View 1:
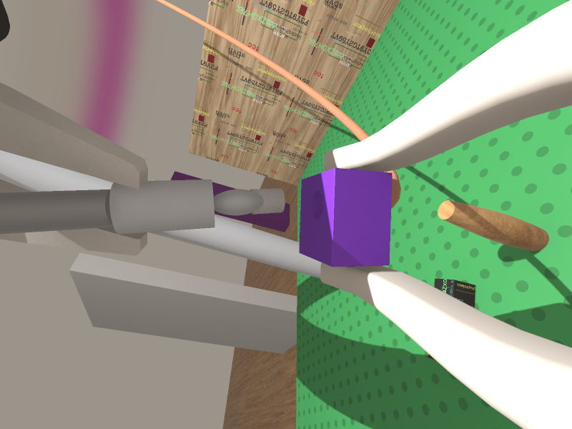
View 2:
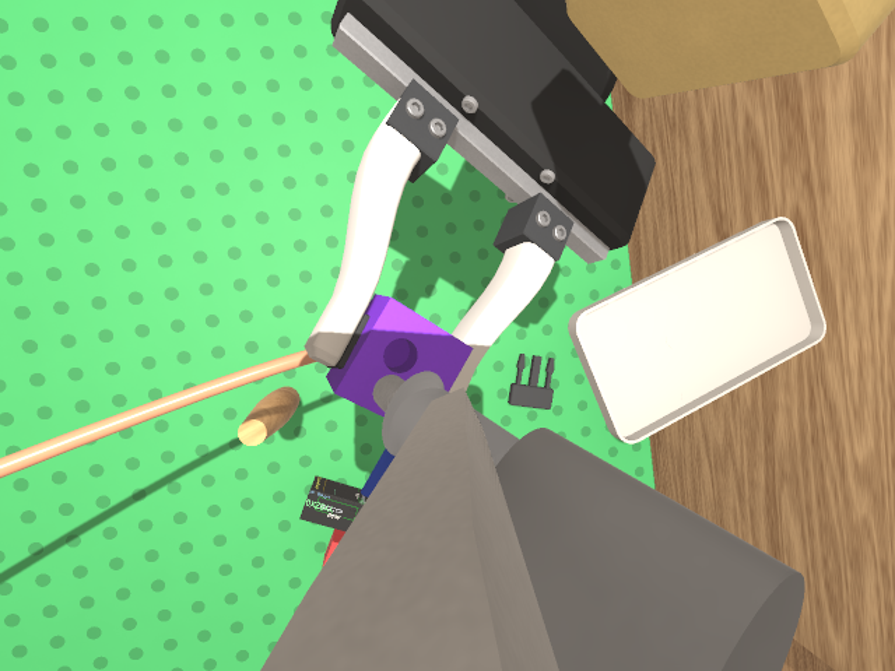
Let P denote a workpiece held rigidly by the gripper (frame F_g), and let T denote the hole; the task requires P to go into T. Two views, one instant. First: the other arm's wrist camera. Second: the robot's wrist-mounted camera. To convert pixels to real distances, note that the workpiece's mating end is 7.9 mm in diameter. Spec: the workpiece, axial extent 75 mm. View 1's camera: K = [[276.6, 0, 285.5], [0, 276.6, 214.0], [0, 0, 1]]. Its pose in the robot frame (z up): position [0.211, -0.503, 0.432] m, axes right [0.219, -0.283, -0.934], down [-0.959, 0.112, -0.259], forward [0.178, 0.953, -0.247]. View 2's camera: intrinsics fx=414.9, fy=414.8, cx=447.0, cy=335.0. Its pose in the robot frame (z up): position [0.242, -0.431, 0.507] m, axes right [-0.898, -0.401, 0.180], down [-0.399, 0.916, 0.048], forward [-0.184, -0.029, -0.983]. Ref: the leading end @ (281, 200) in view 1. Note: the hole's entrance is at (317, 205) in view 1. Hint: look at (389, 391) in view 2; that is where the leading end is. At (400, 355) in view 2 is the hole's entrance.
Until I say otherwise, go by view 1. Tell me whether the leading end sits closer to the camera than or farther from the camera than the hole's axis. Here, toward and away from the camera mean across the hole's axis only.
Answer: Farther
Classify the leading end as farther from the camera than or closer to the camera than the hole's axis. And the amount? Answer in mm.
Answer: 8.1 mm farther
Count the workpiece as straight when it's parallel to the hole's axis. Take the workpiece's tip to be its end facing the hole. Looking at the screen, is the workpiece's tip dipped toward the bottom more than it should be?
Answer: No
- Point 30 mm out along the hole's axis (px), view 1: (216, 200)
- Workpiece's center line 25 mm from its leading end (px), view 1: (201, 204)
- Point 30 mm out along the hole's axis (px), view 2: (445, 385)
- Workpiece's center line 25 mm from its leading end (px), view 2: (435, 433)
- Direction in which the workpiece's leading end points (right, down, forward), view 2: [-0.45, -0.18, 0.87]
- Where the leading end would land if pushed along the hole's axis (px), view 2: (379, 381)
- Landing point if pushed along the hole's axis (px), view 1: (308, 201)
